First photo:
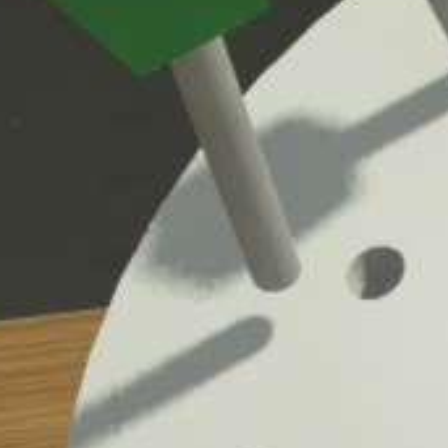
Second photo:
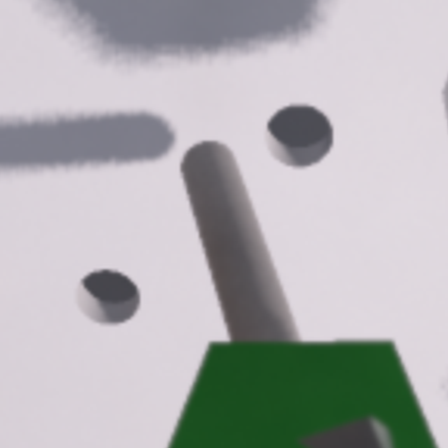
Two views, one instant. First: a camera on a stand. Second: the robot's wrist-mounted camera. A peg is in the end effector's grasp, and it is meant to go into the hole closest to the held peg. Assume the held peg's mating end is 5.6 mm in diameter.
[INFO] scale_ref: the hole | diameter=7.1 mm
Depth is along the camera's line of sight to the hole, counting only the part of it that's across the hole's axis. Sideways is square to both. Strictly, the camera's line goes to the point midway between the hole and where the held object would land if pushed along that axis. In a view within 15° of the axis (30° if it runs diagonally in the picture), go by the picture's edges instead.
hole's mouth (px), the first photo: [375, 272]
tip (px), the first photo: [276, 271]
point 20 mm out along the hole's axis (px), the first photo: [305, 170]
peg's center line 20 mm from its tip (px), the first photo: [232, 152]
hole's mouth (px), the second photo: [299, 136]
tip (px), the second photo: [208, 166]
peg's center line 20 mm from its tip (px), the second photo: [241, 268]
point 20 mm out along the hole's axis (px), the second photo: [300, 232]
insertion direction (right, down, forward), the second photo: [-0.02, -0.57, 0.82]
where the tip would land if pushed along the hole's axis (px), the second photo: [211, 133]
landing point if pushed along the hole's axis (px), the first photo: [302, 306]
